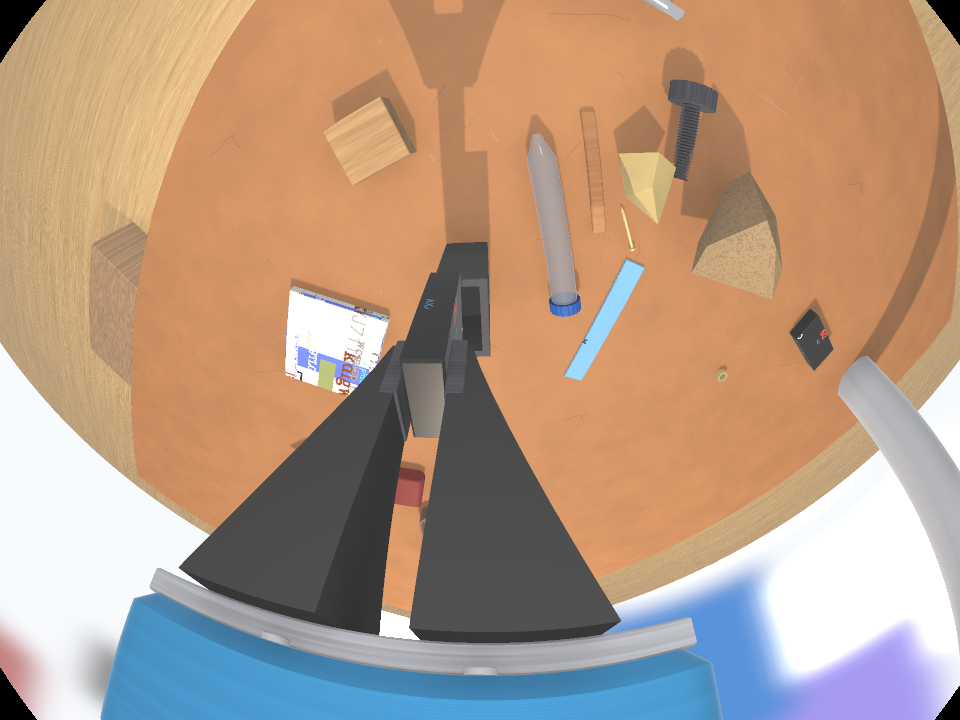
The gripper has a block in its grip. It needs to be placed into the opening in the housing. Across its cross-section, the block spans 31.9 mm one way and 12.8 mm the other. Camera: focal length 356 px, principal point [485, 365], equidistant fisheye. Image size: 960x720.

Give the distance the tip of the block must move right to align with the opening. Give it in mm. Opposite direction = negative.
8.7
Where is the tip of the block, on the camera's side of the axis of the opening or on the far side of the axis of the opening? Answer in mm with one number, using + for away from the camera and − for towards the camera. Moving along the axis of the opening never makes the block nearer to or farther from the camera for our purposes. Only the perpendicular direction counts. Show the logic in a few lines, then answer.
Tip at [447, 304], opening at [463, 320]
Gap along the axis ≈ 8.9 mm
Pushed straight in, it lands at [449, 295]
Its miss has a component of 22.3 px towards the camera
Scale that way ≈ 1.84 px/mm
Offset = 22.3 / 1.84 = 12.1 mm
Final answer: -12.1
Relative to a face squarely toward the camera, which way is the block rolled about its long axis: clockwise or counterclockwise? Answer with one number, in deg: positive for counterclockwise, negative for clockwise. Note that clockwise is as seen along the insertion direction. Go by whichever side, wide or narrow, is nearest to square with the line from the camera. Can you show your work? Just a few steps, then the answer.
Across its tip, its midline runs from [435, 304] to [459, 304]
Square to the camera, that would run from [435, 301] to [459, 306]
So it's rolled about 14° counterclockwise
Final answer: 14
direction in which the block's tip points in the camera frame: [0.00, -0.59, 0.81]
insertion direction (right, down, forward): [0.00, -0.59, 0.81]
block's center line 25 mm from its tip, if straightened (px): [441, 332]
